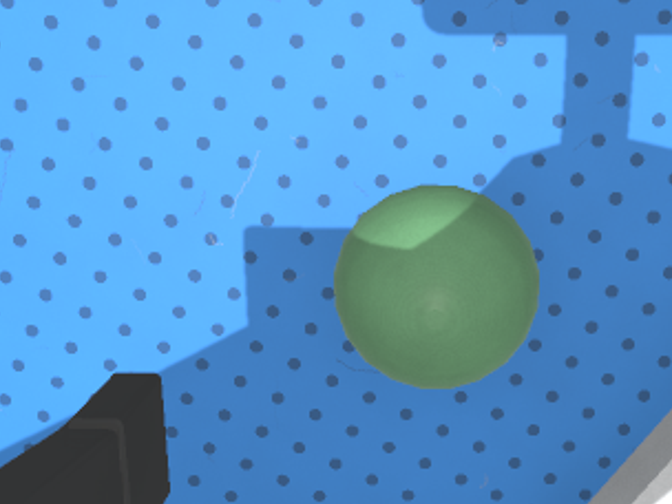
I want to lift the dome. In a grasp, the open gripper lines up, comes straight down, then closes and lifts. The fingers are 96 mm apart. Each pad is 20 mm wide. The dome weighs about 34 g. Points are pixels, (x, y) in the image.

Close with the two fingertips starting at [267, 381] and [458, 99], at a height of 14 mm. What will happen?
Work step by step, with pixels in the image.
Way in: clear.
The fingers overlap it by 11 mm from their tips.
They meet a corner or a slope.
That's too steep for friction to hold.
Answer: It slips out of the fingers as they lift.
